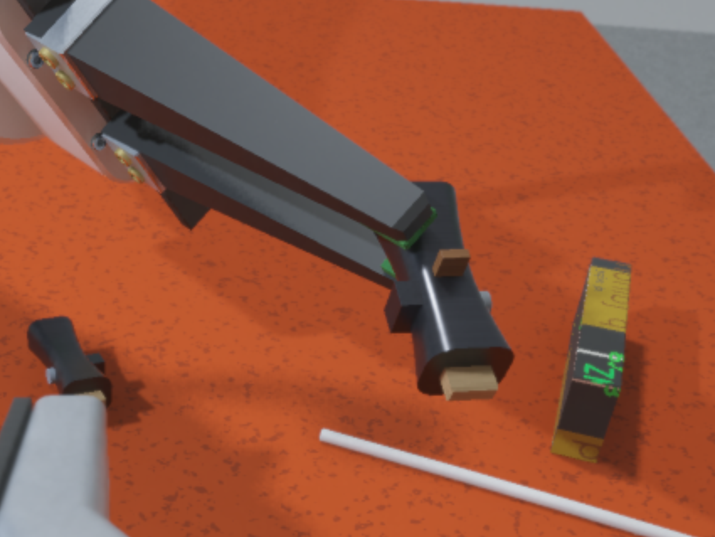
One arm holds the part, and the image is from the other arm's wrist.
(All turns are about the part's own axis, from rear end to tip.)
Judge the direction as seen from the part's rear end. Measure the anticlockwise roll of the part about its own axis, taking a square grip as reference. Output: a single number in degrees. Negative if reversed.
32

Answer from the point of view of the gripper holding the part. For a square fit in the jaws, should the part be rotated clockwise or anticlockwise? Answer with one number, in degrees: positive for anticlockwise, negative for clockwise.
-32

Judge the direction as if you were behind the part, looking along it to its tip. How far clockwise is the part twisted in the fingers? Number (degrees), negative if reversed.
-32
